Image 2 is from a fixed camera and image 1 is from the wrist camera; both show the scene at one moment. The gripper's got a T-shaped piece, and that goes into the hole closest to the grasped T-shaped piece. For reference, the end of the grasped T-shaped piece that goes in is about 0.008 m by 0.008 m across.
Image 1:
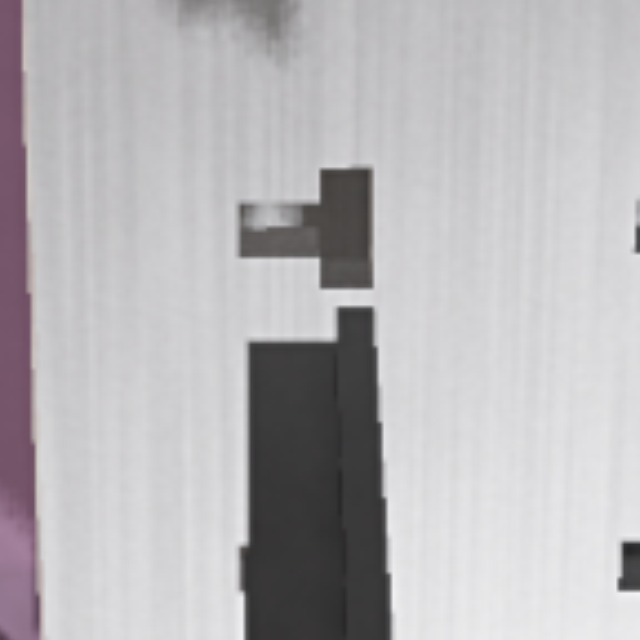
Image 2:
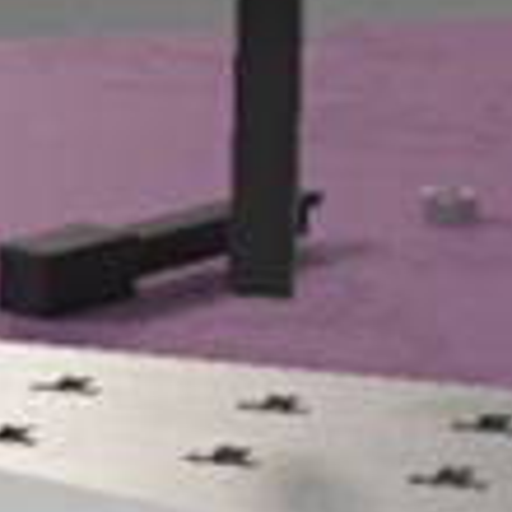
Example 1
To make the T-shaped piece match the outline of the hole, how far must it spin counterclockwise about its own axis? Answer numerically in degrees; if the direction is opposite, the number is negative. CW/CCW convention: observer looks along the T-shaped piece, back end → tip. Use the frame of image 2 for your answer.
0.0

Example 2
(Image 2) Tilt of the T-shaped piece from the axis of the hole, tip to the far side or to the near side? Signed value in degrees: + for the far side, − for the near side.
-1.1

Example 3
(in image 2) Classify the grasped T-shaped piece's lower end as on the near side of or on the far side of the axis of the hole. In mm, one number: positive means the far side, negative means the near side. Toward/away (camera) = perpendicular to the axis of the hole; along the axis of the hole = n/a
+0.5

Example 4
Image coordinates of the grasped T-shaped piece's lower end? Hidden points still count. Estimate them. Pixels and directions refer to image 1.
(310, 361)

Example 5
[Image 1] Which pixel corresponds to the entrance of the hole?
(305, 229)

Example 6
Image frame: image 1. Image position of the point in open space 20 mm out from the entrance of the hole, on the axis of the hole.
(314, 380)

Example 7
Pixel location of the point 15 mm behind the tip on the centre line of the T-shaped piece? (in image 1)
(313, 489)

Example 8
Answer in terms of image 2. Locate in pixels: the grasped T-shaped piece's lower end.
(265, 292)

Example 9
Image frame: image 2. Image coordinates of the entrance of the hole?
(278, 403)

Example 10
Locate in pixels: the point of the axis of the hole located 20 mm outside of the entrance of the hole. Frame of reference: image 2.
(284, 244)

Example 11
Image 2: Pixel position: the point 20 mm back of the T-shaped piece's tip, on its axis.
(271, 130)

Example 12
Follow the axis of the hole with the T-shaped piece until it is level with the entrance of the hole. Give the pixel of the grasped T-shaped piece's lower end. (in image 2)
(261, 402)

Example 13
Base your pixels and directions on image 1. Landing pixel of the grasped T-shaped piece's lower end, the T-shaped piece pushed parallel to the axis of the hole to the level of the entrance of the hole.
(304, 257)
